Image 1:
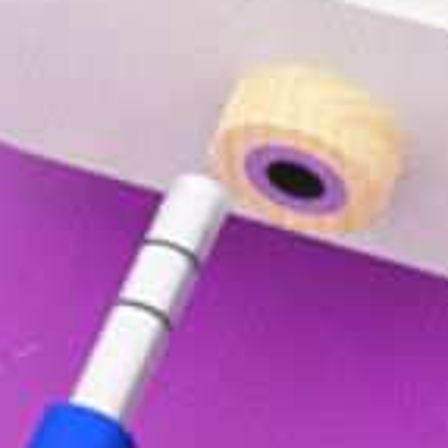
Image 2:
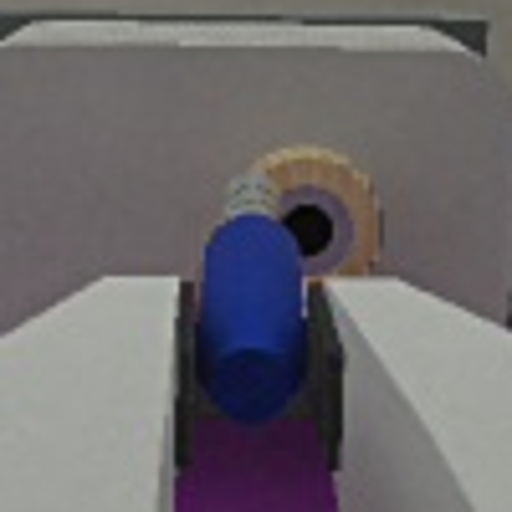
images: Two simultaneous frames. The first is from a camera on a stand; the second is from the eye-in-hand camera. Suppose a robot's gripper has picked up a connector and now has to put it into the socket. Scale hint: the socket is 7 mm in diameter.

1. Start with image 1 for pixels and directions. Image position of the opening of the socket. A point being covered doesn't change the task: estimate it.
(295, 180)

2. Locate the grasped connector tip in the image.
(205, 186)

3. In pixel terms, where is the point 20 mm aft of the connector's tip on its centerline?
(130, 346)

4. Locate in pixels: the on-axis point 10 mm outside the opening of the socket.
(263, 255)

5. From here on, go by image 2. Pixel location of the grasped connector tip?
(252, 195)

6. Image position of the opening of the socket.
(306, 230)

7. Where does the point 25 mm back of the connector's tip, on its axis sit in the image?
(251, 247)

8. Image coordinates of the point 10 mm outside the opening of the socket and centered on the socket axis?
(310, 248)

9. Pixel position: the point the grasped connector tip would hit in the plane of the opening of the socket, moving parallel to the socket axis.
(251, 184)

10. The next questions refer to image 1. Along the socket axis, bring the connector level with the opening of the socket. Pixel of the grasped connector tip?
(231, 128)

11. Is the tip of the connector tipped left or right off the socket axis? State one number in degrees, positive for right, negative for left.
1

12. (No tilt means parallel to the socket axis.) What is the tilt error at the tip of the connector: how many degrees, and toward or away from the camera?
2° toward the camera

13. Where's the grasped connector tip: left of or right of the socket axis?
left

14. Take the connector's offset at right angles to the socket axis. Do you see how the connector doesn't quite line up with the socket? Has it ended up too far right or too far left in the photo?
It's ended up too far left.

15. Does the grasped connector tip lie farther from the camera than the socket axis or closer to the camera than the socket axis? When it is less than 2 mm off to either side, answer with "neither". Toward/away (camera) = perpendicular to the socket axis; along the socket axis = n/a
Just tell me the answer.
closer

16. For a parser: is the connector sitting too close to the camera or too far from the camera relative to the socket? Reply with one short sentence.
It is too close to the camera.

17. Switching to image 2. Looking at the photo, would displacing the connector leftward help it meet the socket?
No

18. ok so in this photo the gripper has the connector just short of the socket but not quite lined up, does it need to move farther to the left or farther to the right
farther to the right
